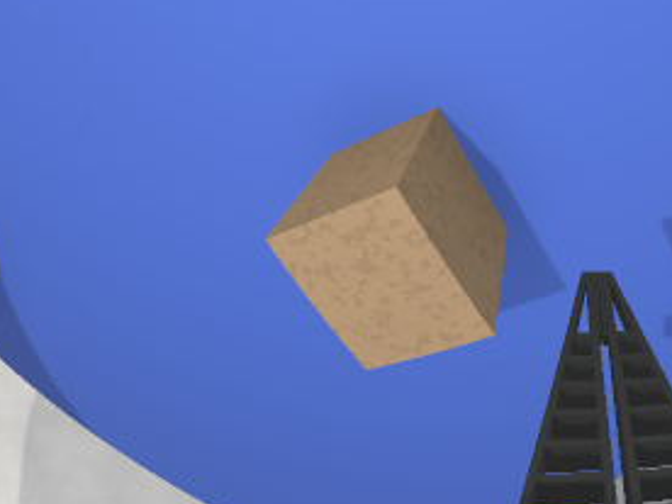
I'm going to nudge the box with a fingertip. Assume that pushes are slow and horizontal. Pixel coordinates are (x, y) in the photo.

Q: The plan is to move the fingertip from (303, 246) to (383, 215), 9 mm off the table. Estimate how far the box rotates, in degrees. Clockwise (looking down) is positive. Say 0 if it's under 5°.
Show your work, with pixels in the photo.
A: In the photo, it goes mostly right.
The center of mass is at (400, 236). Projected to the push's height, it's at (414, 203).
The push's line passes through the center of mass.
Pushing right, through the center of mass, slides it with almost no turn.
Answer: 0
